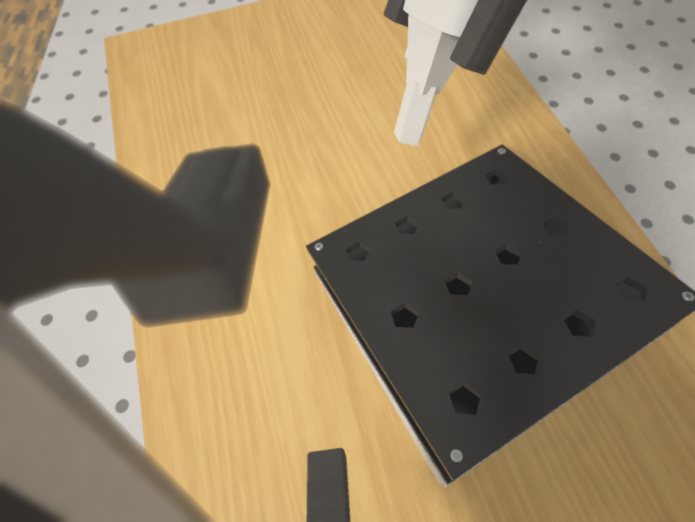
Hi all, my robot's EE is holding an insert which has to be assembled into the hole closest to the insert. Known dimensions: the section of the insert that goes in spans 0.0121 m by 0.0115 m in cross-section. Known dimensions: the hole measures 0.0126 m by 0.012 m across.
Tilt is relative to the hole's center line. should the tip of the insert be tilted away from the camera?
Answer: yes
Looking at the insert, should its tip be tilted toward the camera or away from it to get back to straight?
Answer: away
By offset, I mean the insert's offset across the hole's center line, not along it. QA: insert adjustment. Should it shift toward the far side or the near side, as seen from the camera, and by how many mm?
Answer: Near side, 4.6 mm
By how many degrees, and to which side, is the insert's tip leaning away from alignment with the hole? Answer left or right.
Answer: 16 degrees, left
